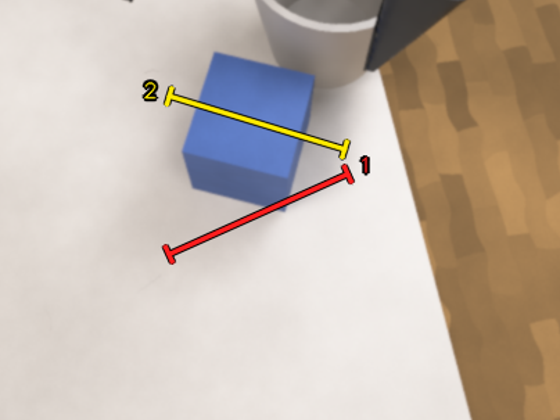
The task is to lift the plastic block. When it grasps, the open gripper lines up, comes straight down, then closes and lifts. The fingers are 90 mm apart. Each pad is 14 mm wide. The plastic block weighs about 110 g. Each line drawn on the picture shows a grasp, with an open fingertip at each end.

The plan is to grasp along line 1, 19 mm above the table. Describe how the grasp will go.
It slips out as the fingers close.
